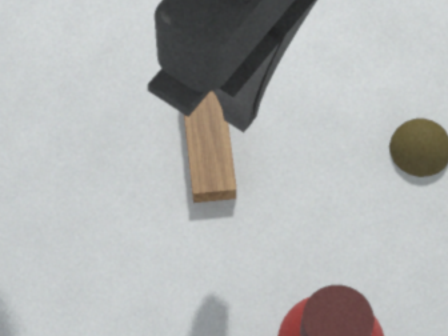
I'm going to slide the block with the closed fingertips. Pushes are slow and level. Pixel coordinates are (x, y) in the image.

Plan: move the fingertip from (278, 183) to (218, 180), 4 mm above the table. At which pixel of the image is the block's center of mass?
(208, 143)

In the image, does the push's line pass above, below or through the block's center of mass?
Below it

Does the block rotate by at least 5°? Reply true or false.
true
